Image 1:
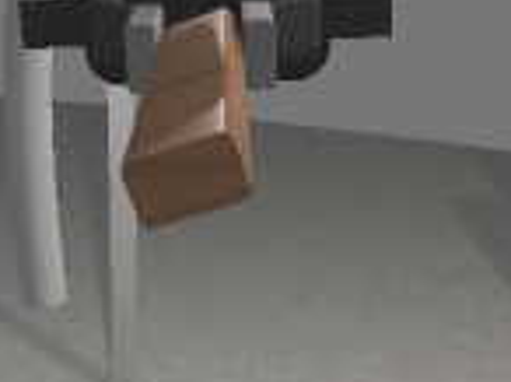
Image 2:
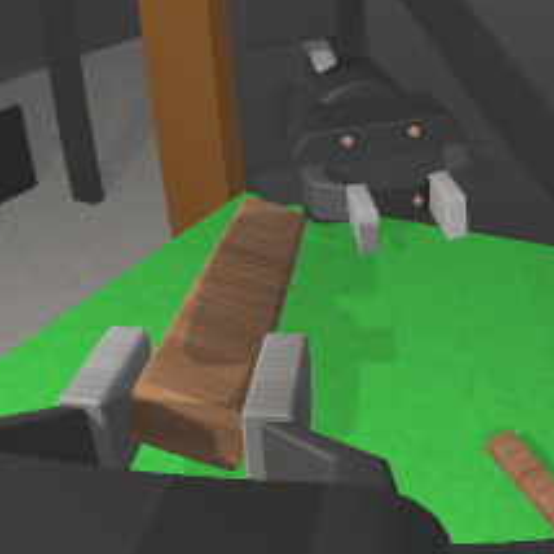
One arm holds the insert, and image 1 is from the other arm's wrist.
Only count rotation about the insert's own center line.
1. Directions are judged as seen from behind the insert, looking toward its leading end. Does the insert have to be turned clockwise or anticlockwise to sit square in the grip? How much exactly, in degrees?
17° anticlockwise

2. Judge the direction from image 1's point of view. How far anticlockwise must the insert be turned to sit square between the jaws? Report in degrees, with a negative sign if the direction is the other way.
-17

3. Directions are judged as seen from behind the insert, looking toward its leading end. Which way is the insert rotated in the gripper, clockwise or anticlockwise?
Clockwise
